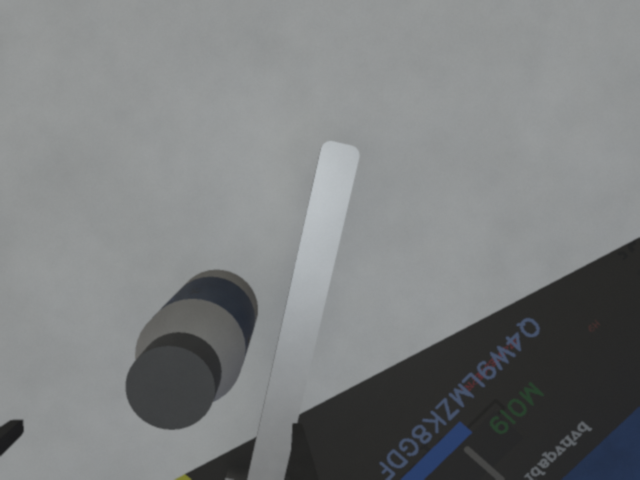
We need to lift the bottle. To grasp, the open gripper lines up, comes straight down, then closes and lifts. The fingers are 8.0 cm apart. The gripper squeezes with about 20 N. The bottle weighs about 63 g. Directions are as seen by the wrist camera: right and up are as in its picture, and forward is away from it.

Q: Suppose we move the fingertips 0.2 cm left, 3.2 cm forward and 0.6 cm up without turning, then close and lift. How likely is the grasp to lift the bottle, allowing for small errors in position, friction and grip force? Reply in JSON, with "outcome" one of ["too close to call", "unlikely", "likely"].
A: {"outcome": "too close to call"}

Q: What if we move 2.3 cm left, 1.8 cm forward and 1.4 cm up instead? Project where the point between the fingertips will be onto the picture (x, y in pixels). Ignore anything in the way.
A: (107, 365)

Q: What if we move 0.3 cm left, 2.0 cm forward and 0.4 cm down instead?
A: (168, 417)

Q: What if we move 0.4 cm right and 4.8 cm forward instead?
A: (207, 381)

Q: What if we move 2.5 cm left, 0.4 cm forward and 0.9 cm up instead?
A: (83, 393)

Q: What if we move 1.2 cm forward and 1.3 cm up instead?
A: (170, 372)

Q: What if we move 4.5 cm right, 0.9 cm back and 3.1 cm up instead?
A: (307, 330)
